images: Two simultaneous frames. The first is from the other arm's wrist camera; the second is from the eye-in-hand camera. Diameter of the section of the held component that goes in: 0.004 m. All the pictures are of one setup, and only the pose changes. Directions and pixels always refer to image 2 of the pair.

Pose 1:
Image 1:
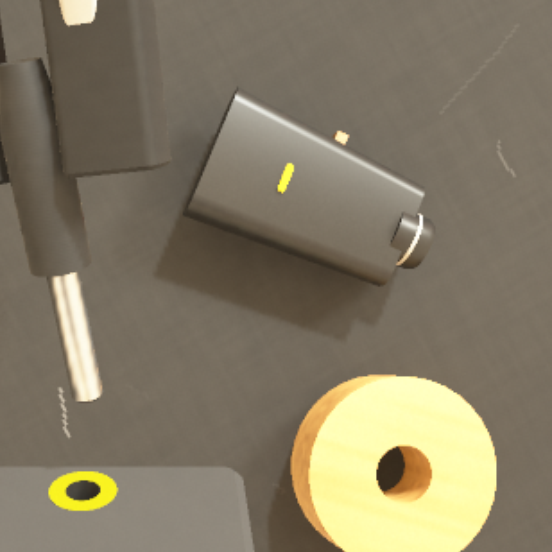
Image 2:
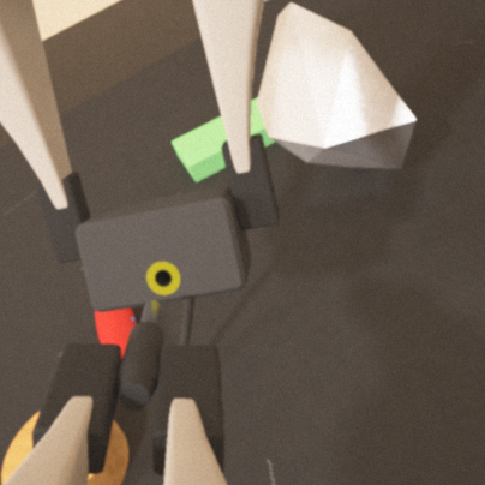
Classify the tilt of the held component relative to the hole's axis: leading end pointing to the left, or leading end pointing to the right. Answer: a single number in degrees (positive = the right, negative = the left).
-9
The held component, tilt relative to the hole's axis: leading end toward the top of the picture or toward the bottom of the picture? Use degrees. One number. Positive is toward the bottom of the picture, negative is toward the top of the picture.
0
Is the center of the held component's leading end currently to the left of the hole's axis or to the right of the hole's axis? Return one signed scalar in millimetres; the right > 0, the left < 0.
-0.1
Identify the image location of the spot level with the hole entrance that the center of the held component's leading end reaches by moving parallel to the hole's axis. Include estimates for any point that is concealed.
[163, 291]

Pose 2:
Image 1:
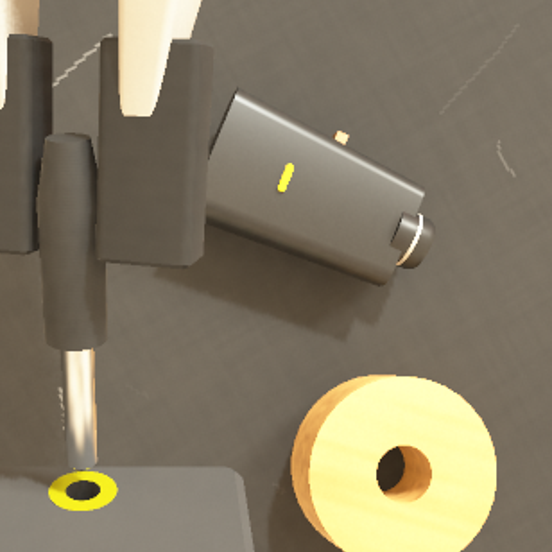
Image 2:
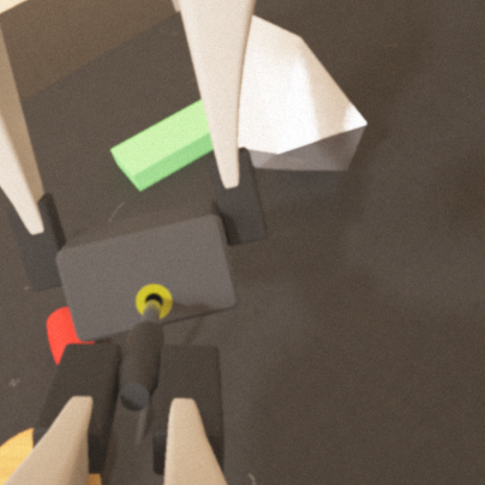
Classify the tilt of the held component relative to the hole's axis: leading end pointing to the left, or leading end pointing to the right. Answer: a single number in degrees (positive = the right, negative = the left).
0
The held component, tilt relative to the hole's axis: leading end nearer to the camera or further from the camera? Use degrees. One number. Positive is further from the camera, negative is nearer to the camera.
0
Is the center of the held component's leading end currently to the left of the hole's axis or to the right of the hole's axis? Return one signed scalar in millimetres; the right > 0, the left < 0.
0.0
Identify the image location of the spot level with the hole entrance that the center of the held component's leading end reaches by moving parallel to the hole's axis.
[154, 301]

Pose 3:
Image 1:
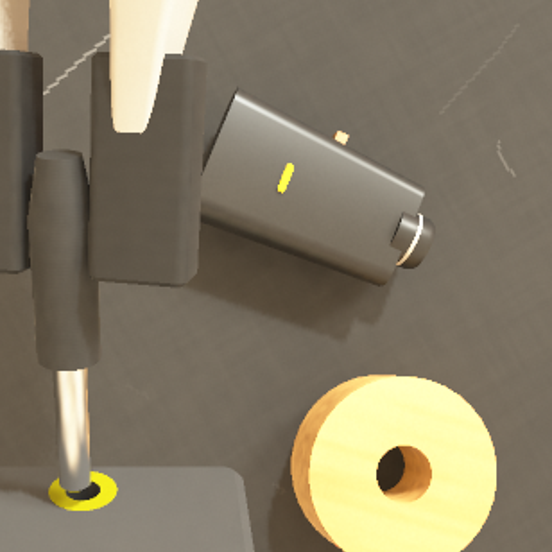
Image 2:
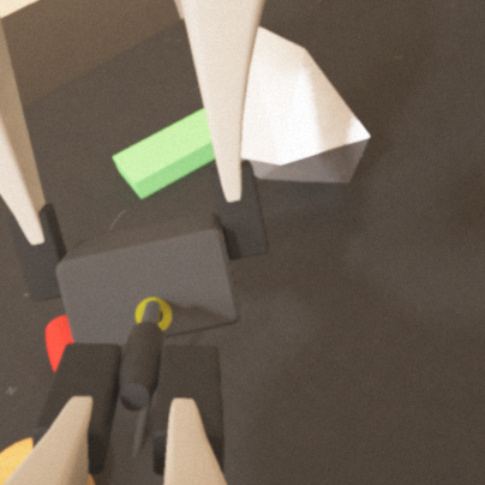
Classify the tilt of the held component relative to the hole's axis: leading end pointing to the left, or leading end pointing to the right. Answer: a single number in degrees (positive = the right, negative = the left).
0
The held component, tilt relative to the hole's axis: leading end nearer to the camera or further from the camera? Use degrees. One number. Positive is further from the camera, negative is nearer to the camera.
0
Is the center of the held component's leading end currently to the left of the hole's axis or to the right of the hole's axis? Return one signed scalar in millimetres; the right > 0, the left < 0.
-0.6
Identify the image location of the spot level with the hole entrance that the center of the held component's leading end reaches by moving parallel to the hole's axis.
[153, 303]

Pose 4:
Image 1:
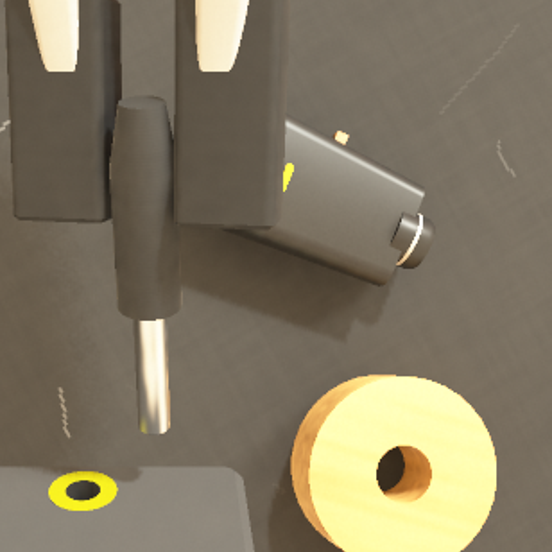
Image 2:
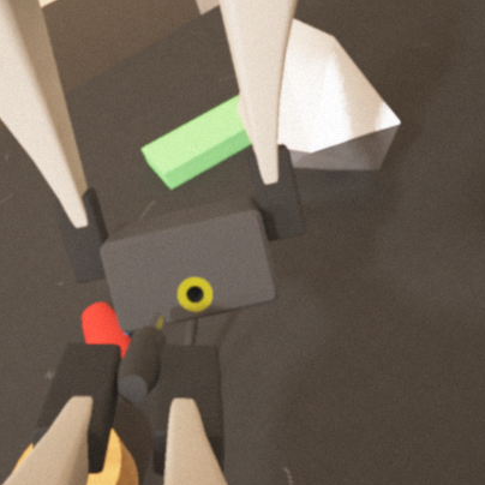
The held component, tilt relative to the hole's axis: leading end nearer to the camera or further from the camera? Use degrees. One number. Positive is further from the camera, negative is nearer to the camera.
6
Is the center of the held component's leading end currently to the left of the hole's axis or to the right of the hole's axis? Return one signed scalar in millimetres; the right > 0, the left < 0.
-7.9
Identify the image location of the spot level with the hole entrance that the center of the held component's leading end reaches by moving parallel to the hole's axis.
[160, 307]

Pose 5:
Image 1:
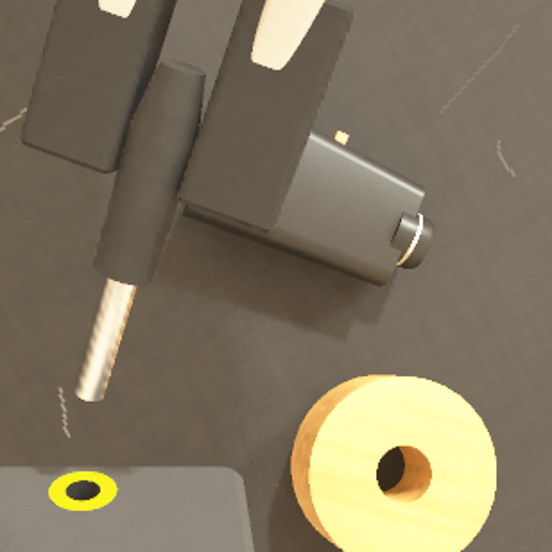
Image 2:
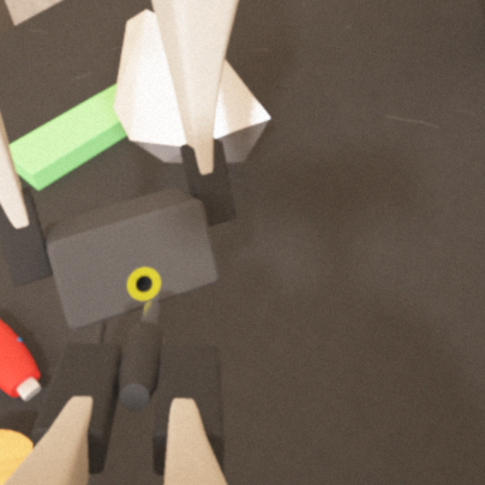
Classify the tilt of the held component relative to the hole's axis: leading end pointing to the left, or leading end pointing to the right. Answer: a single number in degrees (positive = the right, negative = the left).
16
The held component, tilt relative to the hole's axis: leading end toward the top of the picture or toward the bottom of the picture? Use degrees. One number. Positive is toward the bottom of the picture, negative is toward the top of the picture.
0
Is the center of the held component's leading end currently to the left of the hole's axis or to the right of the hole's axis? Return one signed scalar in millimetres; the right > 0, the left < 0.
-0.5
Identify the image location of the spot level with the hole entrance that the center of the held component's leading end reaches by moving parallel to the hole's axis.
[142, 290]

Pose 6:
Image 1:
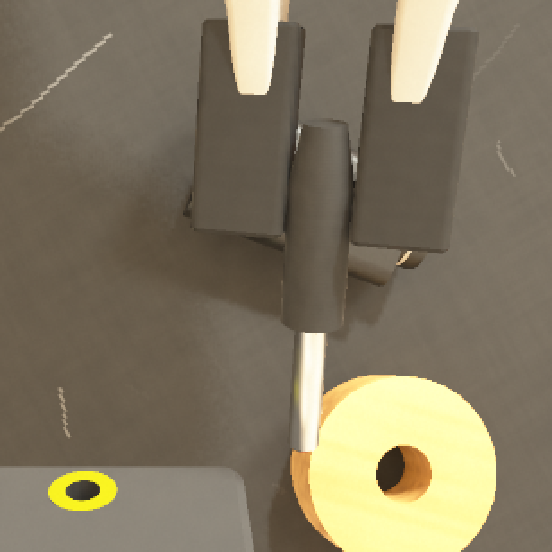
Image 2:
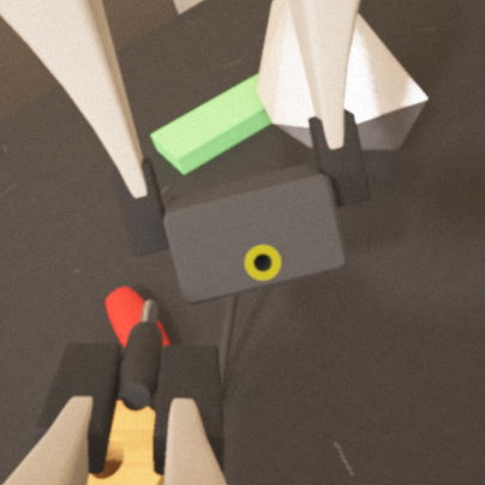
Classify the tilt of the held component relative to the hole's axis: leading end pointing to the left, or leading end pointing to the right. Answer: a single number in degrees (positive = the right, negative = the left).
0
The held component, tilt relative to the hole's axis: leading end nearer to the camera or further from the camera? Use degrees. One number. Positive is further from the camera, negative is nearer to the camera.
0
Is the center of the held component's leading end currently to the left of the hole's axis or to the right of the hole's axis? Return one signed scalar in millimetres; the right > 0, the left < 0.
-27.9
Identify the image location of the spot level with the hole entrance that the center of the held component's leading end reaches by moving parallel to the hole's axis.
[152, 300]
